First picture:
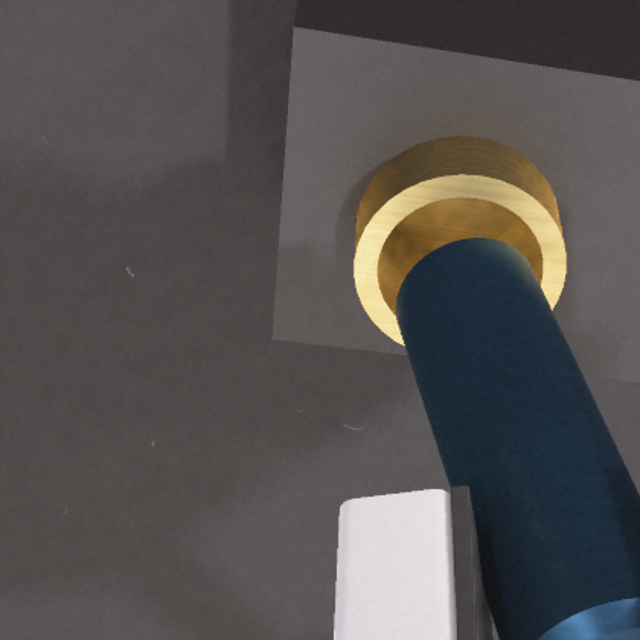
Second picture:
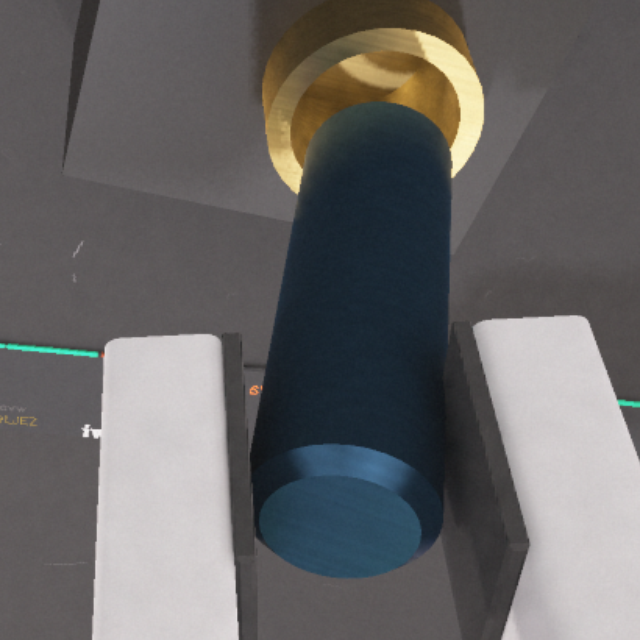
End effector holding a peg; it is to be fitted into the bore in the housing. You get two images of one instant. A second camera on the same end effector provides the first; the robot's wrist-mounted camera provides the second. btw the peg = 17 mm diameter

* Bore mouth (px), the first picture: (460, 273)
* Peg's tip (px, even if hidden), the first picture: (462, 292)
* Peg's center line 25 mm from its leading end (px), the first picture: (518, 434)
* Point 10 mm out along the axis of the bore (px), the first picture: (463, 322)
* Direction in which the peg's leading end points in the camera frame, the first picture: [-0.21, -0.75, 0.63]
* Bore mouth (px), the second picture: (374, 127)
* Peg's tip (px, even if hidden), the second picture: (378, 159)
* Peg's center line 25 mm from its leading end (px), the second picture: (364, 294)
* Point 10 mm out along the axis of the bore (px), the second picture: (386, 178)
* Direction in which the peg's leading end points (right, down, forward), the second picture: [0.17, -0.71, 0.68]
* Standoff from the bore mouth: 5.2 mm
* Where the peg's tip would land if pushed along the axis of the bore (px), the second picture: (372, 133)
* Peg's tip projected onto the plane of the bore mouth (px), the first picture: (461, 267)
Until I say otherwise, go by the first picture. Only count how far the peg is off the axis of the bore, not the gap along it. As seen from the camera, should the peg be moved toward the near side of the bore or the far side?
far
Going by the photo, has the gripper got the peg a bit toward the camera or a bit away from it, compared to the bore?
A bit toward the camera, 0.8 mm.
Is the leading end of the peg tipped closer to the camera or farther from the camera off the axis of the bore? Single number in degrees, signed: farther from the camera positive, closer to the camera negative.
-2
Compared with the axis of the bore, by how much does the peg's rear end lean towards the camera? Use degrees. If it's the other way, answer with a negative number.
-2
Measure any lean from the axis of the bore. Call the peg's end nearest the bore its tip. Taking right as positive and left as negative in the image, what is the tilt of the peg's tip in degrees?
-11°
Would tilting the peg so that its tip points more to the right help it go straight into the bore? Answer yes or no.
yes
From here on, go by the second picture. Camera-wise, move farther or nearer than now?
Nearer
